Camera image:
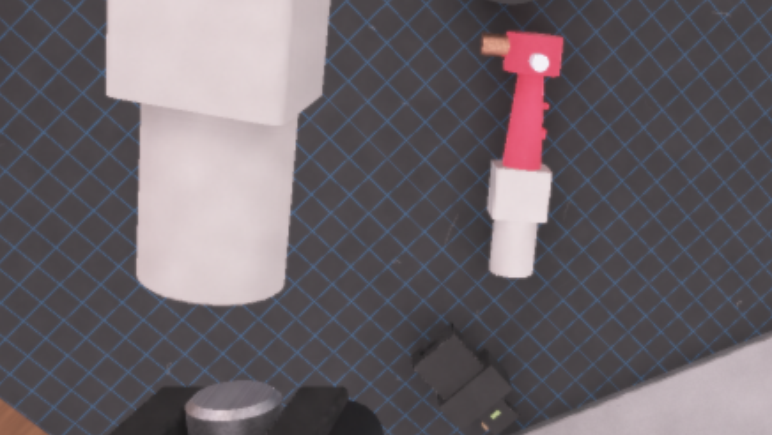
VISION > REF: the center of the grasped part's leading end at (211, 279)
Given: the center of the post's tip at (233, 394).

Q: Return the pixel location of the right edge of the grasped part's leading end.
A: (283, 282)
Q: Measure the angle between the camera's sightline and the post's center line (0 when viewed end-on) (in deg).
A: 68
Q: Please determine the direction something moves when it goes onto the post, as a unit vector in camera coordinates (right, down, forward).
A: [0.00, 0.94, 0.33]
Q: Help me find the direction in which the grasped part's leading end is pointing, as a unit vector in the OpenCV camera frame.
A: [-0.17, 0.91, 0.37]
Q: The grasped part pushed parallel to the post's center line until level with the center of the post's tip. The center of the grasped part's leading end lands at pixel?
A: (222, 372)
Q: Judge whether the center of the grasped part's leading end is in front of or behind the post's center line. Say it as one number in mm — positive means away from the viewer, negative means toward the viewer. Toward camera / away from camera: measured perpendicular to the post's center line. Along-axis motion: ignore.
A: 7.2
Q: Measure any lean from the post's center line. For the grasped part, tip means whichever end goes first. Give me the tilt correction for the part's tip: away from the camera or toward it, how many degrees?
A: Toward the camera, 6°
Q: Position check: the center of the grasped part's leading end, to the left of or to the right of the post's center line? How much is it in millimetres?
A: 0.9 mm left
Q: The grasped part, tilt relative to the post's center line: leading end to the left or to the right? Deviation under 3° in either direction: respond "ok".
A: Left
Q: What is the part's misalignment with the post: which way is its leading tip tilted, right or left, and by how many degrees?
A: Left, 9 degrees
